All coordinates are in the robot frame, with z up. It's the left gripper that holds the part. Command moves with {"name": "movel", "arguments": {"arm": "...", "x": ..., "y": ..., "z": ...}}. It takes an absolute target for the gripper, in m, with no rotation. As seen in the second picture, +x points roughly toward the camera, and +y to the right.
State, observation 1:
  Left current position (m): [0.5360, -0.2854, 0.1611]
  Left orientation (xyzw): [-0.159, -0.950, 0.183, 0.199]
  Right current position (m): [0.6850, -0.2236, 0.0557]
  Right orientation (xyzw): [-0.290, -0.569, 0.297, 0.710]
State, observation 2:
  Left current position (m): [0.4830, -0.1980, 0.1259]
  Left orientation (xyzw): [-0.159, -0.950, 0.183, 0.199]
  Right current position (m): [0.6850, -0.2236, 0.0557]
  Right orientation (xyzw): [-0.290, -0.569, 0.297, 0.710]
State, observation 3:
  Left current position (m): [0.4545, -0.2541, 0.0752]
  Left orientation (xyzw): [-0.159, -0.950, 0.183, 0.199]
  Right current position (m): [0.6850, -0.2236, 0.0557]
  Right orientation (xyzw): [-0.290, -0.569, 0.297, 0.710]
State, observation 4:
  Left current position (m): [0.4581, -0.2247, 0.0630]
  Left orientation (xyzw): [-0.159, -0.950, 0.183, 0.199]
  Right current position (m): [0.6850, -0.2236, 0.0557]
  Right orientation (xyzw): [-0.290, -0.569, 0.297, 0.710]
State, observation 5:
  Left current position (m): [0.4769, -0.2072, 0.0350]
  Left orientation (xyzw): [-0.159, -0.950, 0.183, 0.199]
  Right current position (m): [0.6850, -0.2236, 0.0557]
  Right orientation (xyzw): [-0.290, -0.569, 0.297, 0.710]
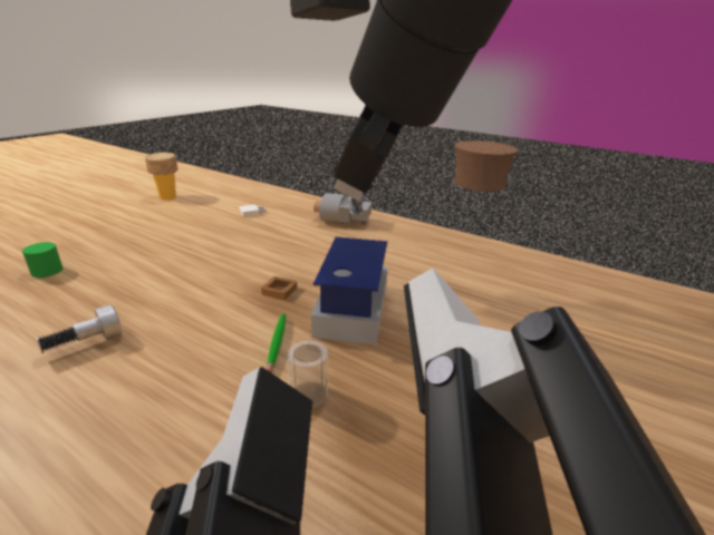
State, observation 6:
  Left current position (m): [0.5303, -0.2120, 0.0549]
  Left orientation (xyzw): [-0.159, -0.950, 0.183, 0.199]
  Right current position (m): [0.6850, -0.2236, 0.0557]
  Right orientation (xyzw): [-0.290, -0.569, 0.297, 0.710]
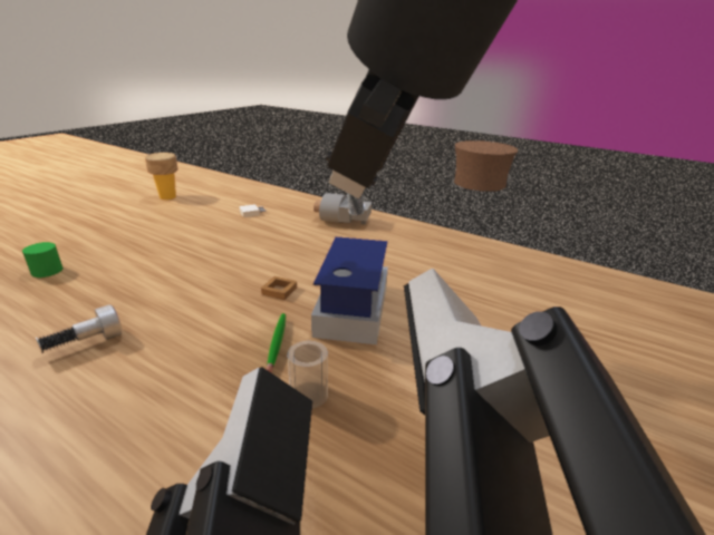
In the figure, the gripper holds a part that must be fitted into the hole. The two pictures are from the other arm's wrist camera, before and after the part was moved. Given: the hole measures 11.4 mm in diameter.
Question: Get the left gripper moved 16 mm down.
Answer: {"name": "movel", "arguments": {"arm": "left", "x": 0.5303, "y": -0.2120, "z": 0.0389}}
